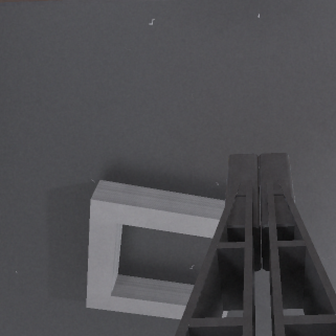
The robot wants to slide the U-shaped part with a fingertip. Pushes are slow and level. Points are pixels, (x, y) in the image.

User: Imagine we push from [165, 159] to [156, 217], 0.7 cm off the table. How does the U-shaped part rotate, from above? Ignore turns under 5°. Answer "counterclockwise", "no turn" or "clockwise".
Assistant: no turn
